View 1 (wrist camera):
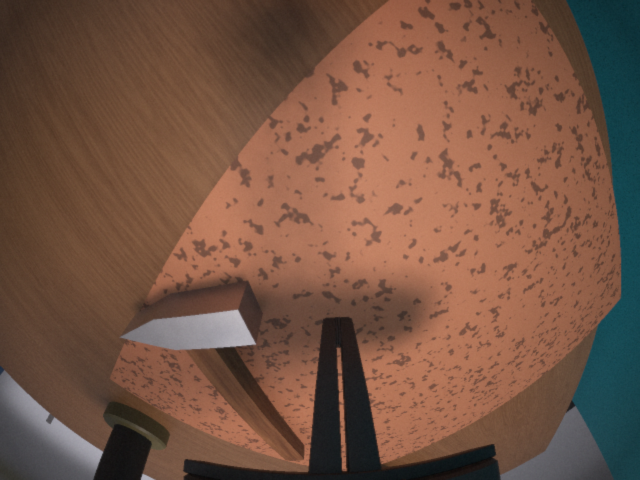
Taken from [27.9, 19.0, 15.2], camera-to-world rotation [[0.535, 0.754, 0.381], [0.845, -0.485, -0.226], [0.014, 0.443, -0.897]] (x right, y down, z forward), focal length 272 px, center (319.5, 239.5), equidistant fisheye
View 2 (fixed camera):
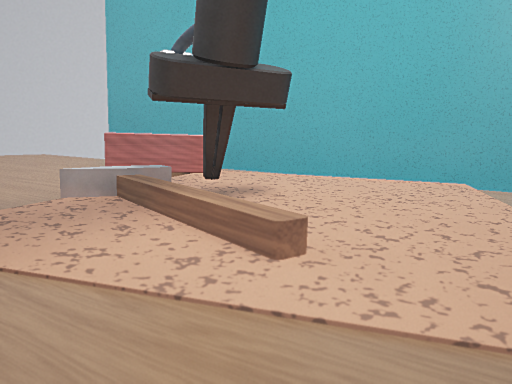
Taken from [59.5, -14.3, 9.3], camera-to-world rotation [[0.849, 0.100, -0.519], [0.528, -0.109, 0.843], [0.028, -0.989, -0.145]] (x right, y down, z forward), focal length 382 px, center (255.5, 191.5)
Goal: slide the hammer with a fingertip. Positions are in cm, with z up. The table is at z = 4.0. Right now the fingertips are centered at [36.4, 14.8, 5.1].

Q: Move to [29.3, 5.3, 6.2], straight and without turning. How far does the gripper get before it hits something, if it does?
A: About 3.3 cm

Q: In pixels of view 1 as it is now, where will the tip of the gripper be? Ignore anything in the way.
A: [119, 308]

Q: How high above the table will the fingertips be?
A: 2.2 cm
